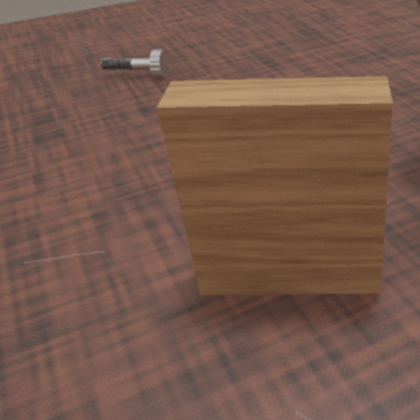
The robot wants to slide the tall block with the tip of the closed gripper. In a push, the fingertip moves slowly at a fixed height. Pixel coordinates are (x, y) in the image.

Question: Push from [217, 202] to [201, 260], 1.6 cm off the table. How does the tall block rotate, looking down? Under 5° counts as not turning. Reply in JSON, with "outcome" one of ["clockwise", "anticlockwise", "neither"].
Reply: {"outcome": "anticlockwise"}
